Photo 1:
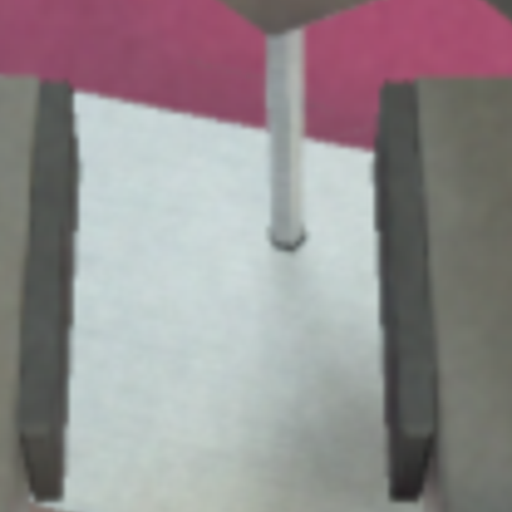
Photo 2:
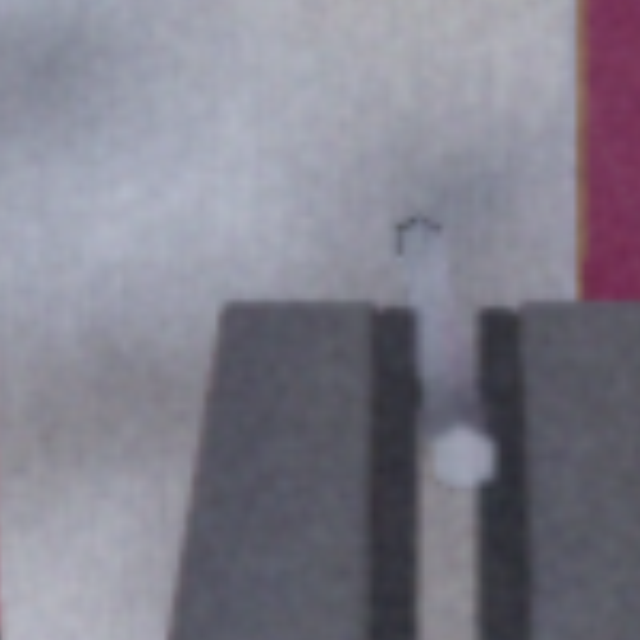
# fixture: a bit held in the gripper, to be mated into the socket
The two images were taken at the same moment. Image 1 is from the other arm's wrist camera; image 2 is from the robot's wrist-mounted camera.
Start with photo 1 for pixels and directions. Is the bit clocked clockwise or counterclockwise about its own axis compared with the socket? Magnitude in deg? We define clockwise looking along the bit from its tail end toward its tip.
Hard to tell from this view: probably between 23.0° clockwise and 12.0° counterclockwise. I'd look again from closer, or from another side.
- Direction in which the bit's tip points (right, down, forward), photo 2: [-0.04, -0.15, 0.99]
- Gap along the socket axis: 0.02 cm
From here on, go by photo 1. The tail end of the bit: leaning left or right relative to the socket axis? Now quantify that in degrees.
Right, 0.6°
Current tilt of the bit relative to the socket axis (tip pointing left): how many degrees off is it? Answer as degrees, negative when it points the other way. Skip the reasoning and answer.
0.6
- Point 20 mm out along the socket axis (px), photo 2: x=414, y=285
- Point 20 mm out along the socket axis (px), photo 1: x=283, y=130
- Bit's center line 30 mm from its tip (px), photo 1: x=283, y=57
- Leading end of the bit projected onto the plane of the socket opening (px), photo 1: x=286, y=233
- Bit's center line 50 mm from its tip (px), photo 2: x=443, y=370
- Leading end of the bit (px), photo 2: x=419, y=242
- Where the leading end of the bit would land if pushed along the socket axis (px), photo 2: x=419, y=241
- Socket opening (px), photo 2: x=417, y=243
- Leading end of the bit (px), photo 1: x=286, y=232
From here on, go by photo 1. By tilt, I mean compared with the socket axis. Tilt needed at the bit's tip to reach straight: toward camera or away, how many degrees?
Away, 2.1°
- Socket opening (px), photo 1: x=287, y=234
